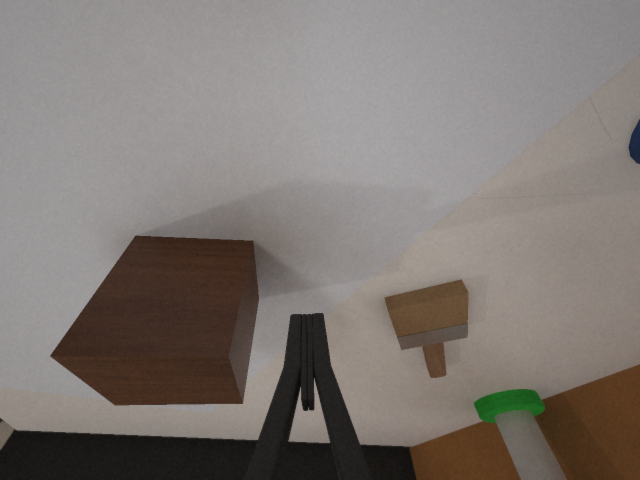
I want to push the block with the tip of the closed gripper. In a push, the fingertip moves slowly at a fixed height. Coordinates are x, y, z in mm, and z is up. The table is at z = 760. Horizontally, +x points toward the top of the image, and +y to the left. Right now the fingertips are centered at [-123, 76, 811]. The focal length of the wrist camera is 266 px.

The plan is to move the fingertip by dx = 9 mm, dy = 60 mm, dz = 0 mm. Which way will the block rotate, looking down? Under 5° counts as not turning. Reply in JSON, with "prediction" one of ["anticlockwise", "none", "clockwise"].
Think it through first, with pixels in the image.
The push goes from [307, 321] to [183, 316].
In the image, it goes mostly left.
The center of mass is at [188, 318]. Projected to the push's height, it's at [179, 341].
The push's line passes above the center of mass.
Pushing left, above the center of mass, turns it counterclockwise.
Answer: {"prediction": "anticlockwise"}

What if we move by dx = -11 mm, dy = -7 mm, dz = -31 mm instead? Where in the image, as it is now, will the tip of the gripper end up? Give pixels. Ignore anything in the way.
[319, 285]

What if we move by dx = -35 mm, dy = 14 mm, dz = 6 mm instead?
[285, 363]
